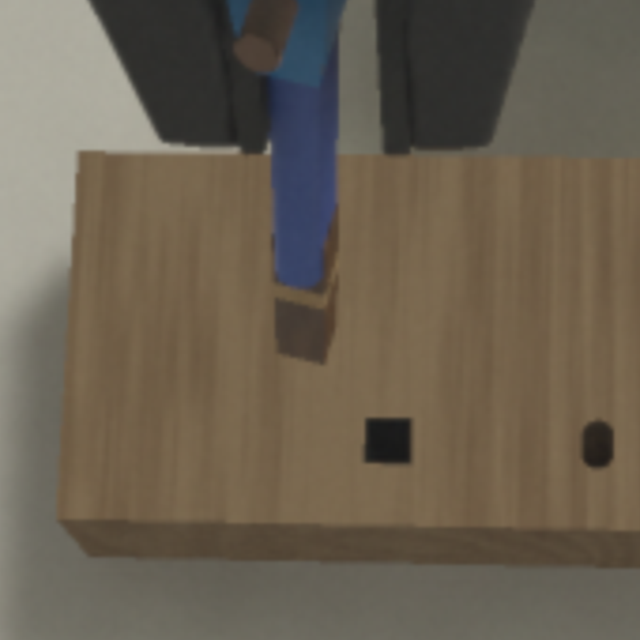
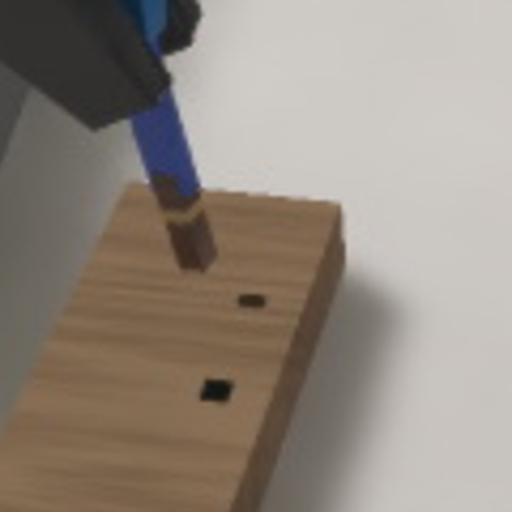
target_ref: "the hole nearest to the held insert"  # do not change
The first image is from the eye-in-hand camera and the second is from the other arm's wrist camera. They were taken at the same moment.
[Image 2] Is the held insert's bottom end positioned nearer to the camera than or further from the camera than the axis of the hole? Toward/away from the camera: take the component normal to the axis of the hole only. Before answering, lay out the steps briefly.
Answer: Image 2: tip at [199, 263], hole at [216, 390]
Image 1: tip at [306, 339], hole at [388, 440]
Let g be the gap along the axis, d the offset away from image 2's camera, and s the offset to the right in image 2
s ≈ 0.5 mm
In image 2 it looks 16.4 mm out along the axis: 0.71 g + 0.7 d = 16.4
In image 1 it looks -4.6 mm across the axis (right is positive): 0.98 d + 0.18 s = -4.6
Solving: g = 27.8 mm, d = -4.8 mm
=> nearer
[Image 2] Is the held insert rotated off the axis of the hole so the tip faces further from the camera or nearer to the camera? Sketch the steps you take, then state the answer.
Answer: Tip at [199, 263]
20 mm back along its center line: [156, 124]
If it were straight, that would be at [178, 134]
The difference has a component of 15.9 px further from the camera
At about 4.96 px/mm, that's 15.9 / 4.96 = 3.2 mm
Its rear end leans asin(3.2 / 20) = 9° that way, so its tip points nearer to the camera
=> nearer
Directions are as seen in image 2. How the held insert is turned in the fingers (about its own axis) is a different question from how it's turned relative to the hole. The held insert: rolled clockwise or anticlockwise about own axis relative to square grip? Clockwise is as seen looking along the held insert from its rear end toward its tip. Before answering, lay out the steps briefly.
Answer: Across its tip, its midline runs from [187, 262] to [211, 264]
Square in the fingers, that would run from [185, 263] to [212, 262]
So it's rolled about 12° clockwise
=> clockwise
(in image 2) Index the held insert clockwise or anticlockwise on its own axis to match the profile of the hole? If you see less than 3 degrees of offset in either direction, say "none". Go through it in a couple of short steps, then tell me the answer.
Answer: Across its tip, its midline runs from [187, 262] to [211, 264]
Matched to the hole, that would run from [185, 263] to [212, 262]
So it's rolled about 12° clockwise
=> anticlockwise
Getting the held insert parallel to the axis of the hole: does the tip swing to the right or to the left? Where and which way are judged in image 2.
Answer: left
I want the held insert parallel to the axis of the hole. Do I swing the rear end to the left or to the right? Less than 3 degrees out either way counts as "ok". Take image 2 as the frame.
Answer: right
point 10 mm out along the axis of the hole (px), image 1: [380, 399]
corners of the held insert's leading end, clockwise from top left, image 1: [289, 312], [337, 325], [324, 366], [276, 354]
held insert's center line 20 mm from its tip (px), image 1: [305, 162]
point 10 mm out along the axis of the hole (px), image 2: [208, 339]
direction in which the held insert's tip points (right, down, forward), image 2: [0.20, 0.75, 0.63]
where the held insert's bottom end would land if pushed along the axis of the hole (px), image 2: [223, 413]
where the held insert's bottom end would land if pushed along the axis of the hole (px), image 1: [341, 463]
